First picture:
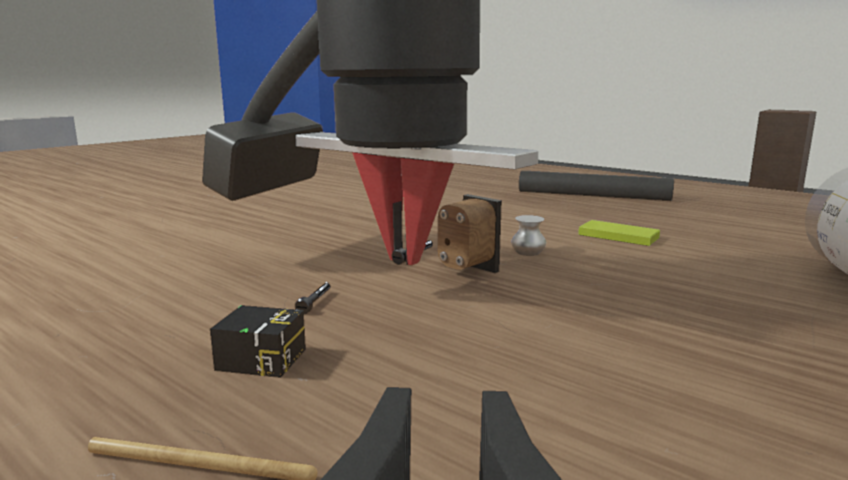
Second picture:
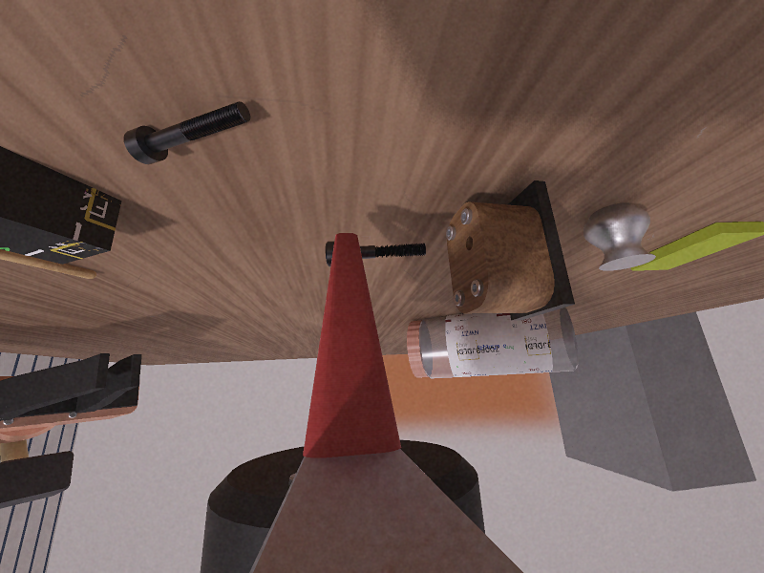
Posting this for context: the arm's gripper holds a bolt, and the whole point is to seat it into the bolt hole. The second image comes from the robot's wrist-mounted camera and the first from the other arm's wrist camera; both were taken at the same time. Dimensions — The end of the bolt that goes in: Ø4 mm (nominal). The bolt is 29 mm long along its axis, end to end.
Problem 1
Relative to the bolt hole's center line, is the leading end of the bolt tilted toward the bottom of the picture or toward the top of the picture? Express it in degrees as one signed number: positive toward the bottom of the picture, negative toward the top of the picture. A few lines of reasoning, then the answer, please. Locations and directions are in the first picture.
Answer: Leading end at [430, 243]
20 mm back along its center line: [408, 253]
If it were straight, that would be at [402, 251]
The difference has a component of 2.9 px toward the bottom of the picture
At about 2.02 px/mm, that's 2.9 / 2.02 = 1.4 mm
Its back end leans asin(1.4 / 20) = 4° that way, so its leading end points toward the top of the picture
Final answer: -4
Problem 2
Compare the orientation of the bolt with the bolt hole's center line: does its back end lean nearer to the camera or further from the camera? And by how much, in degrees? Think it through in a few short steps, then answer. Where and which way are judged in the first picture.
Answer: Leading end at [430, 243]
20 mm back along its center line: [408, 253]
If it were straight, that would be at [402, 251]
The difference has a component of 5.0 px nearer to the camera
At about 1.33 px/mm, that's 5.0 / 1.33 = 3.8 mm
Its back end leans asin(3.8 / 20) = 11° that way, so its leading end points further from the camera
Final answer: Nearer, 11 degrees
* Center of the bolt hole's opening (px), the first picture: [447, 241]
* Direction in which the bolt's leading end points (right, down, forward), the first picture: [0.55, -0.22, 0.81]
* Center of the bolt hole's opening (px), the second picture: [469, 243]
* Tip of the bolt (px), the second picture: [424, 249]
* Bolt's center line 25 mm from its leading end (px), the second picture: [341, 253]
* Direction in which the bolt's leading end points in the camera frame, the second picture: [1.00, -0.05, 0.03]
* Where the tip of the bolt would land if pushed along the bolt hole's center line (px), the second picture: [468, 251]
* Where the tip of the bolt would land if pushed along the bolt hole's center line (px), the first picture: [448, 238]
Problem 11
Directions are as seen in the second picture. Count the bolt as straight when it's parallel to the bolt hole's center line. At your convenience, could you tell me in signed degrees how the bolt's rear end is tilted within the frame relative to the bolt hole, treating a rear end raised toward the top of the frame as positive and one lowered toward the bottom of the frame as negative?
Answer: -5°
